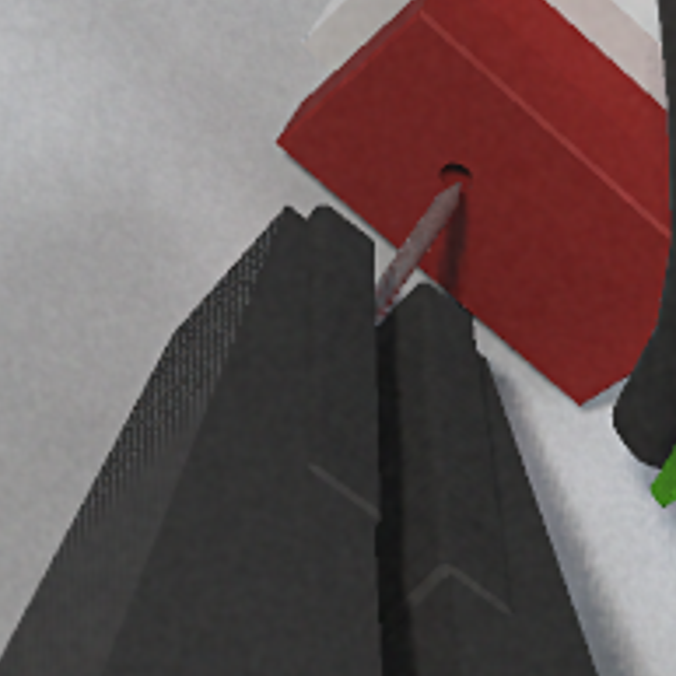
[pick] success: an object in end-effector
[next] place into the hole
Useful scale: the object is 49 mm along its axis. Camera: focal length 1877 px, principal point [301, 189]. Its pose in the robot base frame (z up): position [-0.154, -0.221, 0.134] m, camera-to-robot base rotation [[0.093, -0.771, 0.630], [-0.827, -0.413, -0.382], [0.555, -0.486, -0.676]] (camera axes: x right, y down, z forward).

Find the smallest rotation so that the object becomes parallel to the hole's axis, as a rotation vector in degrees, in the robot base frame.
[0, -1, 5]
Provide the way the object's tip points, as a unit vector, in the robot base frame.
[0.91, -0.42, -0.01]
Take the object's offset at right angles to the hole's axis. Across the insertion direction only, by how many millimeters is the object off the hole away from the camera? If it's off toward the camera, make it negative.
-1.3 mm
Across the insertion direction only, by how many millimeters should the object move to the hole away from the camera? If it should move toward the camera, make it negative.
+1.3 mm
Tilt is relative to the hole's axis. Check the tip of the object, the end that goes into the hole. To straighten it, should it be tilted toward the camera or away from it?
Toward the camera
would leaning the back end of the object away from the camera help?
yes
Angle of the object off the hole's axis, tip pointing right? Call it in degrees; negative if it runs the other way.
+5
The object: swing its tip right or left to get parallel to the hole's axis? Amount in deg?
left, 5°
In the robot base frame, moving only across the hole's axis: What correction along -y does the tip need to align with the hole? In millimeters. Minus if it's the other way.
0.0
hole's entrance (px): [456, 177]
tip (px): [459, 183]
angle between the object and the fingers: 27°
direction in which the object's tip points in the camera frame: [0.42, -0.52, 0.74]
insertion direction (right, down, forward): [0.36, -0.59, 0.72]
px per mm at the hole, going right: 11.4
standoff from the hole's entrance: 2.0 mm
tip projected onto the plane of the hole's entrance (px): [466, 170]
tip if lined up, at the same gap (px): [449, 191]
